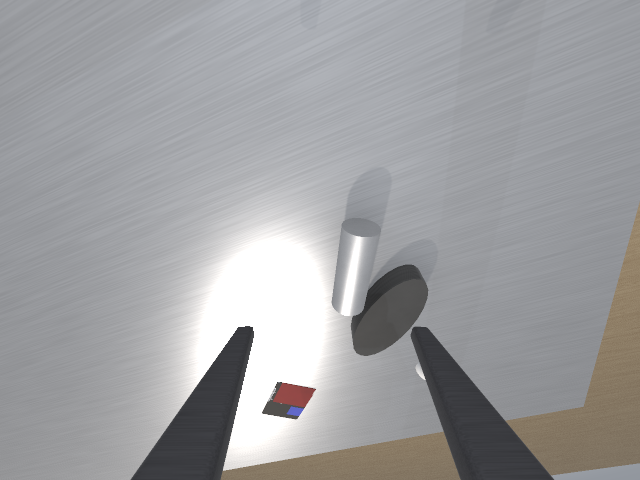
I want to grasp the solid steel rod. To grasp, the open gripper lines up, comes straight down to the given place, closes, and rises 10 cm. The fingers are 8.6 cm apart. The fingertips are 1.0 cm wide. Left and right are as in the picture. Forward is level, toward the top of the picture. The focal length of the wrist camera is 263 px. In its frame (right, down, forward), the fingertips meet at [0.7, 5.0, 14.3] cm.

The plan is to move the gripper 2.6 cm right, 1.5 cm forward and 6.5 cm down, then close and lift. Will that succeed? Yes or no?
No

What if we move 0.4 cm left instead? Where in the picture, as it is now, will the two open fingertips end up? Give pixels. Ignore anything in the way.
[246, 331] and [403, 331]

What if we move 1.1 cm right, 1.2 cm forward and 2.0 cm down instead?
[277, 288] and [423, 289]

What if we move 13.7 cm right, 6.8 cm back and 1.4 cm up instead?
[478, 419] and [611, 418]

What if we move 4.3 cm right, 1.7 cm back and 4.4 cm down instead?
[328, 297] and [447, 297]

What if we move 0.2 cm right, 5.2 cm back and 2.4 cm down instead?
[272, 352] and [391, 352]

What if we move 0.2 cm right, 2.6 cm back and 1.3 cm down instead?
[266, 340] and [400, 341]

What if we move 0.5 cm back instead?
[254, 337] and [409, 337]
